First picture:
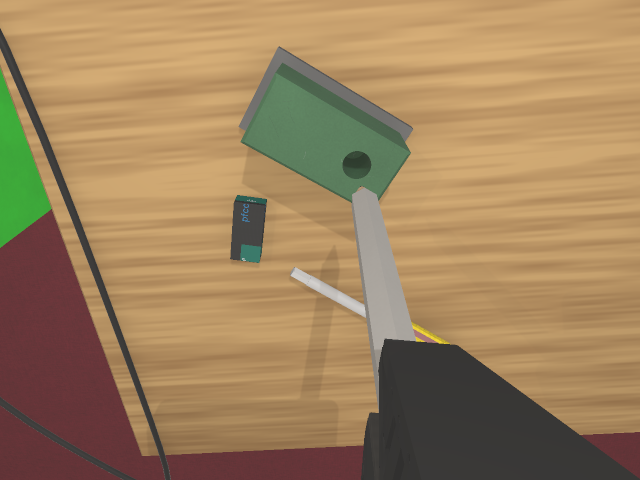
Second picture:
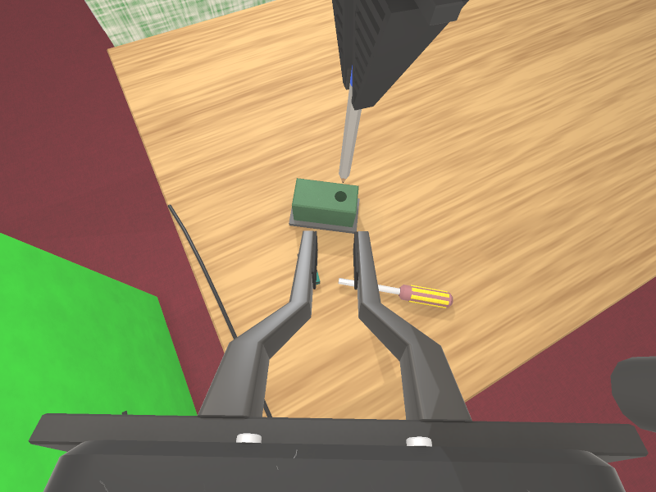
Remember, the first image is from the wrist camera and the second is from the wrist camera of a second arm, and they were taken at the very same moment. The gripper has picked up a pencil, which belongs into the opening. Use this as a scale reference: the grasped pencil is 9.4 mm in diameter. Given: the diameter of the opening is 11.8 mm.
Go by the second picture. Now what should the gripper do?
It's lined up and straight, so guide it straight in.

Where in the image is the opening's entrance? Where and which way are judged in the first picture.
(356, 165)

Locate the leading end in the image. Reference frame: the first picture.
(361, 187)

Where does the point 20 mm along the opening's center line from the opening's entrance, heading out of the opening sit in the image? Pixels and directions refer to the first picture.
(360, 182)

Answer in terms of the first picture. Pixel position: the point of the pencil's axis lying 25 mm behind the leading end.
(366, 215)

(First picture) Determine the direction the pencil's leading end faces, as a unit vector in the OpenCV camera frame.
[0.01, -0.45, 0.89]

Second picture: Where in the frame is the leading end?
(342, 182)

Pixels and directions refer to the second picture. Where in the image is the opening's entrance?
(340, 196)

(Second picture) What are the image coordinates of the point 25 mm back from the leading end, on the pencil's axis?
(345, 166)

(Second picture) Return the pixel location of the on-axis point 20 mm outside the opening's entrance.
(342, 185)

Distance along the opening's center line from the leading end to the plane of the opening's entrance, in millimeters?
25.4 mm

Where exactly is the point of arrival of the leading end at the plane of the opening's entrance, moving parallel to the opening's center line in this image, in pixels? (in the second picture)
(340, 196)

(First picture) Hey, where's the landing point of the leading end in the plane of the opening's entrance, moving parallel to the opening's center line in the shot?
(356, 165)

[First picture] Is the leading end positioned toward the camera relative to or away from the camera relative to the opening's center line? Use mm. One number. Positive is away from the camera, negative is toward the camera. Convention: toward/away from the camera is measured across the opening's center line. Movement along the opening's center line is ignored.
0.0
